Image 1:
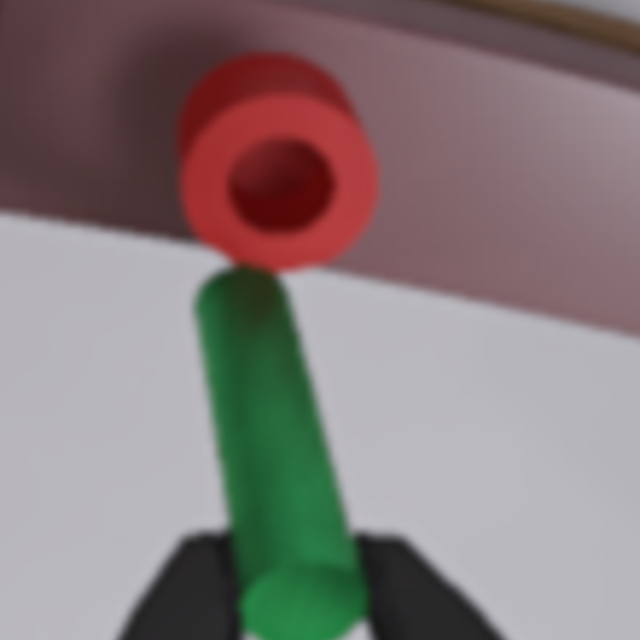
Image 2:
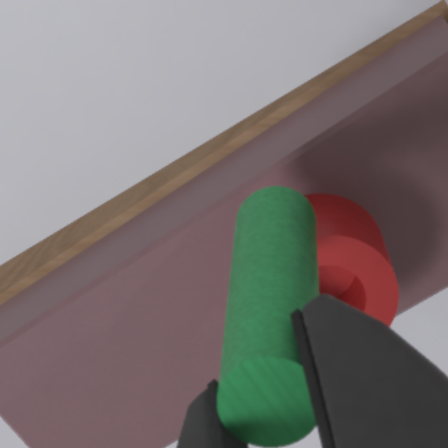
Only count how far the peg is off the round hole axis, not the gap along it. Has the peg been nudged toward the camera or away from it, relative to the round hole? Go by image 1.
Away from it
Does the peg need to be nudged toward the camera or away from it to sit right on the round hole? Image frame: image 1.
Toward it
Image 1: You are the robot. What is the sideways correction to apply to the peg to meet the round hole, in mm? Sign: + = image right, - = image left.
+6.6 mm
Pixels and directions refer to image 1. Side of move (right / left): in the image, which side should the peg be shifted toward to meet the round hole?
Right
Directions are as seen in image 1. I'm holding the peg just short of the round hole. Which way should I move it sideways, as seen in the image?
Right.
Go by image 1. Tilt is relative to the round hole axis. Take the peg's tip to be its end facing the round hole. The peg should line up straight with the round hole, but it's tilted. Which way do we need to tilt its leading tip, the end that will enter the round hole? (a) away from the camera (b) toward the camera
a
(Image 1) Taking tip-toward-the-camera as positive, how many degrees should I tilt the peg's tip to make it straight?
-5 degrees
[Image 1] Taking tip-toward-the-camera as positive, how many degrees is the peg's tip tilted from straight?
5 degrees
